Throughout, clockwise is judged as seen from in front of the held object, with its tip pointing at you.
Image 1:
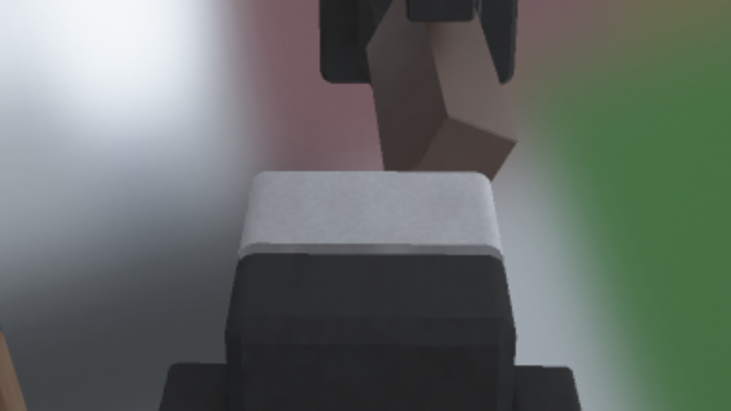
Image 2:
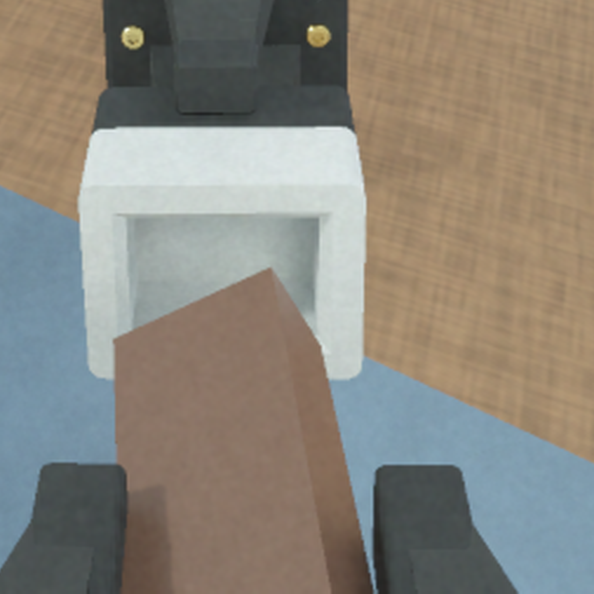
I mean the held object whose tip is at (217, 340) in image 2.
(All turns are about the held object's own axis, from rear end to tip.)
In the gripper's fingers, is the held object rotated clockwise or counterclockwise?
clockwise
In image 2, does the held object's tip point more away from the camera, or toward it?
away
